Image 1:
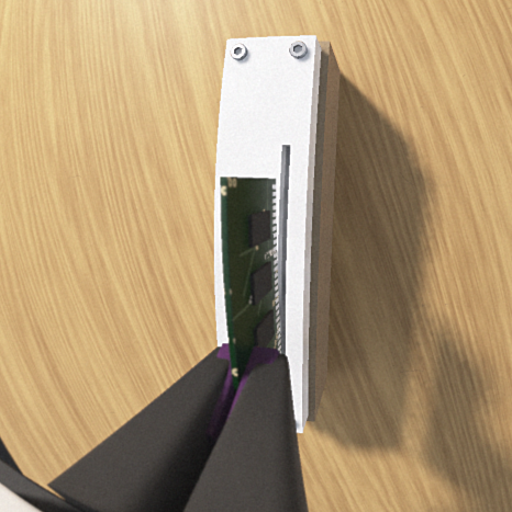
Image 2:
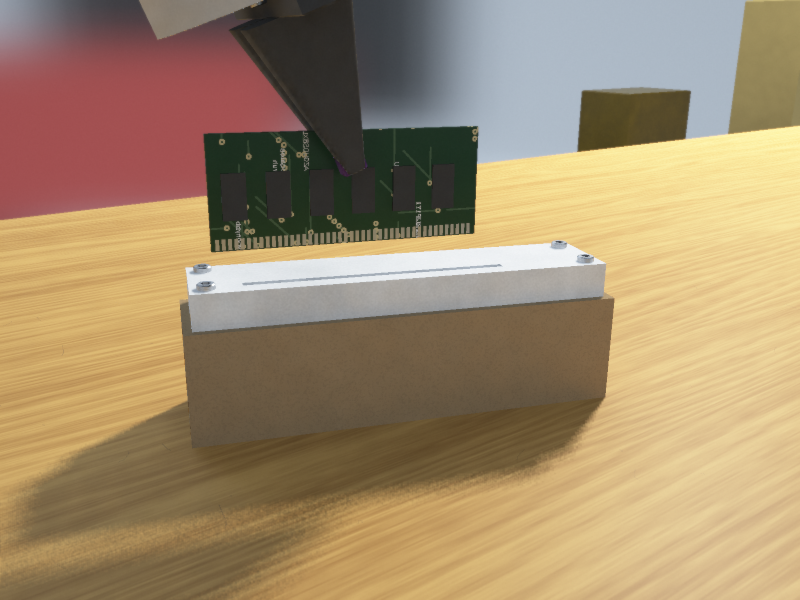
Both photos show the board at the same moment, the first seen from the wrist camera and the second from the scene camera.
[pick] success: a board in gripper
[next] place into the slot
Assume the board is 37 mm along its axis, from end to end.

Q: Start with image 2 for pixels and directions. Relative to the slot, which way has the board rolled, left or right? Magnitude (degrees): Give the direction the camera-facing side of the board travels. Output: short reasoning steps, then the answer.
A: Across its leading end, its midline runs from x=218, y=251 to x=467, y=233
Matched to the slot, that would run from x=217, y=250 to x=469, y=235
So it's rolled about 3° right
Answer: Right, 3°

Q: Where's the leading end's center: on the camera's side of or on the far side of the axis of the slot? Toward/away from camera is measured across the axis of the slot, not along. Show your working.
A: Image 2: leading end at x=348, y=242, slot at x=377, y=274
Image 1: leading end at x=277, y=324, slot at x=281, y=282
Let g be the gap along the axis, d the offset away from image 2's camera, and s the offset to the right in image 2
s ≈ -9.6 mm
In image 2 it looks 10.7 mm out along the axis: 0.96 g + 0.28 d + 0.01 s = 10.7
In image 1 it looks 8.2 mm across the axis (right is positive): -0.89 d - 0.45 s = 8.2
Solving: g = 12.5 mm, d = -4.4 mm
Answer: Camera's side

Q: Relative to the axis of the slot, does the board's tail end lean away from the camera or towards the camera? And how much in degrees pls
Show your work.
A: Leading end at x=348, y=242
20 mm back along its center line: x=348, y=182
If it were straight, that would be at x=348, y=182
The difference has a component of 0.0 px away from the camera
At about 0.54 px/mm, that's 0.0 / 0.54 = 0.0 mm
Its tail end leans asin(0.0 / 20) = 0° that way
Answer: 0°
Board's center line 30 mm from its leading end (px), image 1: x=246, y=368
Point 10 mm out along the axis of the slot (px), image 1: x=273, y=290
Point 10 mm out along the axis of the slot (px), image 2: x=377, y=246
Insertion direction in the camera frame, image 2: [-0.01, 0.95, 0.31]
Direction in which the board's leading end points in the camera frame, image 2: [-0.01, 0.95, 0.31]
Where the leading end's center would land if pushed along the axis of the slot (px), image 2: x=349, y=278
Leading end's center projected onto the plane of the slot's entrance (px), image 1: x=287, y=311

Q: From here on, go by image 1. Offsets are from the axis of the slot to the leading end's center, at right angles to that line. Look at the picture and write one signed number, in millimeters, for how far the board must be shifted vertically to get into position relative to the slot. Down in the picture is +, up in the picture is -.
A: -10.4 mm
